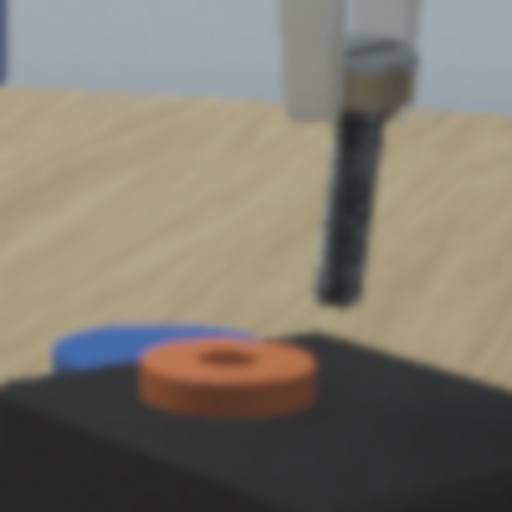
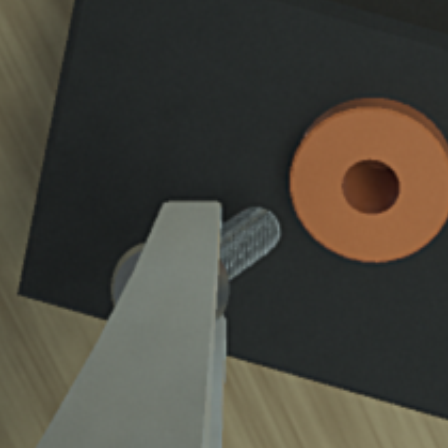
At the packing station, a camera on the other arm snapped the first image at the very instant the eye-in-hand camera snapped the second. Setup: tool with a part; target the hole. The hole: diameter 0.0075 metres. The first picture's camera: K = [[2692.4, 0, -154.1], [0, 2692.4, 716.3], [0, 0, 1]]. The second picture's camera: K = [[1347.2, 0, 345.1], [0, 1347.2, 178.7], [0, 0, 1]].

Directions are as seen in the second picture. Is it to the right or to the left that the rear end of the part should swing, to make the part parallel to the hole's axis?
Right

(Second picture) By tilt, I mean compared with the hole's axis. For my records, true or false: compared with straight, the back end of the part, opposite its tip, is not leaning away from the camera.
True

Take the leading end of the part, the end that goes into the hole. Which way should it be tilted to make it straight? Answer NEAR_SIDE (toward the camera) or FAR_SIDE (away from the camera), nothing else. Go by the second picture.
NEAR_SIDE

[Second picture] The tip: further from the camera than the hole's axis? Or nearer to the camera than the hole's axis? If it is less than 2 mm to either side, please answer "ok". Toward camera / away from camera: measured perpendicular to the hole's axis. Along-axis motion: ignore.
Further

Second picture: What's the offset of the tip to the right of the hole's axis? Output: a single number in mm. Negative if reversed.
-11

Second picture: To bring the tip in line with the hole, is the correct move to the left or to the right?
Right

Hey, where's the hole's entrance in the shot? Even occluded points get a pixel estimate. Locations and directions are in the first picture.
(228, 358)

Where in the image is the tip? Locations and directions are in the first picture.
(336, 298)

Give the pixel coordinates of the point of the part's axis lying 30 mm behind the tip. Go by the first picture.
(369, 52)

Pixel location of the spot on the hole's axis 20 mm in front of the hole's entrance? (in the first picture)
(236, 193)

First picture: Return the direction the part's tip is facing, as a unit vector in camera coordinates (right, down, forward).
[-0.02, 0.83, 0.56]

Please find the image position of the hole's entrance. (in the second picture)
(370, 187)

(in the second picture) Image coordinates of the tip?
(258, 229)

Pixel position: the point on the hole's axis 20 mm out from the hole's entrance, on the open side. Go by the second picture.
(354, 247)

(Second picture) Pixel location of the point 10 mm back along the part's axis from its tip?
(229, 249)

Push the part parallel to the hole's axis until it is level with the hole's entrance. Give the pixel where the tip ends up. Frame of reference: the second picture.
(270, 204)

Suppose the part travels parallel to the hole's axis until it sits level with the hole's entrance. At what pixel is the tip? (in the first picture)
(332, 372)

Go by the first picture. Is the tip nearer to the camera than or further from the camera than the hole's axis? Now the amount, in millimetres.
Nearer, 5 mm
